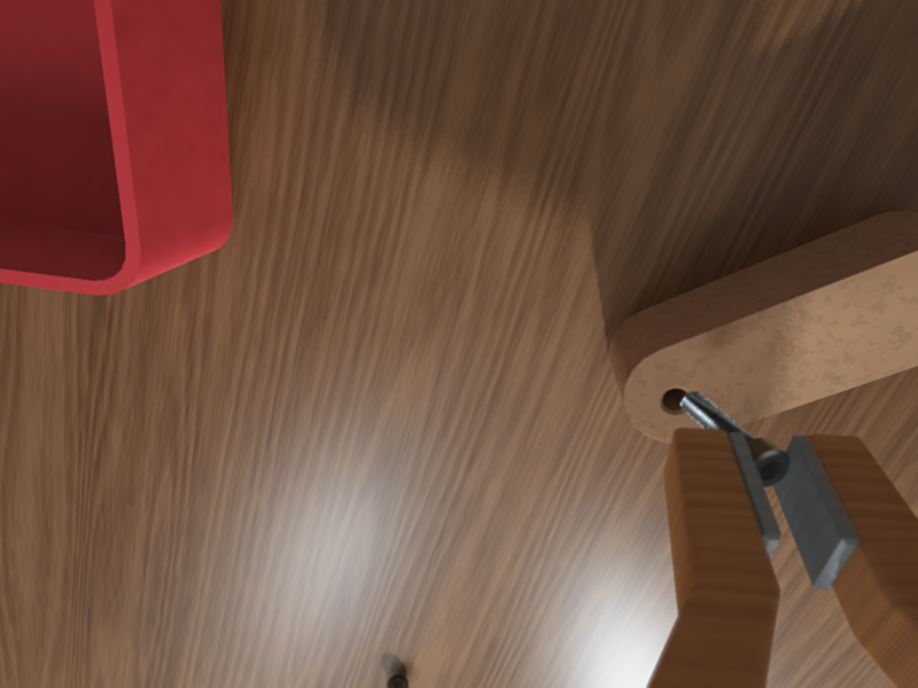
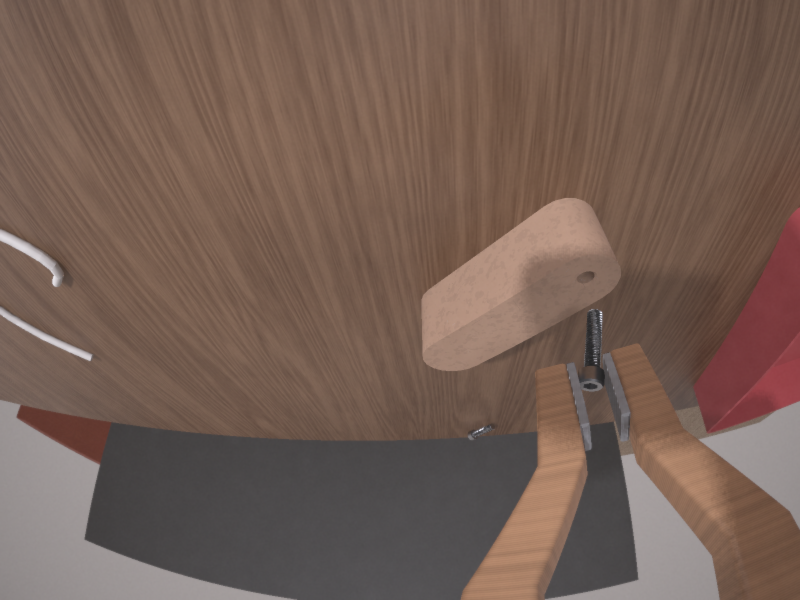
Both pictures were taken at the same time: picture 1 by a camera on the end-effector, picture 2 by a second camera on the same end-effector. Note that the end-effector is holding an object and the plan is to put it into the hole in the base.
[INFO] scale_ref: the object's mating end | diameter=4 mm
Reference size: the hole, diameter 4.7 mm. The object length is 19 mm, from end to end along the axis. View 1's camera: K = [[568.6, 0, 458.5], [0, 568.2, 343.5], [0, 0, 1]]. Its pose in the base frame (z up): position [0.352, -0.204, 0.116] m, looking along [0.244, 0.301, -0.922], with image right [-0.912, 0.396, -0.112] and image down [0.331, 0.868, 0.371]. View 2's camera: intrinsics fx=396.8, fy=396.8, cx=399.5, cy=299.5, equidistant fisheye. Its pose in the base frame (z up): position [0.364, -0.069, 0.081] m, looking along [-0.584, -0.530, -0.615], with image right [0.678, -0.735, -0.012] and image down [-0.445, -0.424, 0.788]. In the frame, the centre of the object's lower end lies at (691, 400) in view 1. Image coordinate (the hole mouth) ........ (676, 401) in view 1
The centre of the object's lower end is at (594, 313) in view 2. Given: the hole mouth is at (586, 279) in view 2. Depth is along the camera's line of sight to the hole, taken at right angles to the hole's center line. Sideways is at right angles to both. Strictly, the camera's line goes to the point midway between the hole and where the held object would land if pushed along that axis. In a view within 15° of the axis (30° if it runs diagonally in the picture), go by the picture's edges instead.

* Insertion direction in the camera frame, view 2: [0.01, -0.79, 0.62]
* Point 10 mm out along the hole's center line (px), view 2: (597, 312)

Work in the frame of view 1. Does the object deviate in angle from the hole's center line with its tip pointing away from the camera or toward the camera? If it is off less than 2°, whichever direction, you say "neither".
Toward

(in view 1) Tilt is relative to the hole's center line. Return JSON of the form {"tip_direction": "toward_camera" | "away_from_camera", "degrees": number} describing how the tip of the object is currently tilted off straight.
{"tip_direction": "toward_camera", "degrees": 11.0}

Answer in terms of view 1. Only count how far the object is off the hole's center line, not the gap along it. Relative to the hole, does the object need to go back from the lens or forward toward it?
Back from the lens, 3.3 mm.

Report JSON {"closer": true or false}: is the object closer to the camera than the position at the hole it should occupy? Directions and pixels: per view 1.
{"closer": true}
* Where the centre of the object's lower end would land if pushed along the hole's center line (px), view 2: (586, 288)

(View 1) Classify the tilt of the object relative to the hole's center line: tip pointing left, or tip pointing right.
Left

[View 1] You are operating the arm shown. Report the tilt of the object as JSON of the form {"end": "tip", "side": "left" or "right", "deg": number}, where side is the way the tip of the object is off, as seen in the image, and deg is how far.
{"end": "tip", "side": "left", "deg": 13.4}
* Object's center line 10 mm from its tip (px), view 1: (728, 433)
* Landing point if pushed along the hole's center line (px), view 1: (679, 381)
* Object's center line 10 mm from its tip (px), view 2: (593, 349)
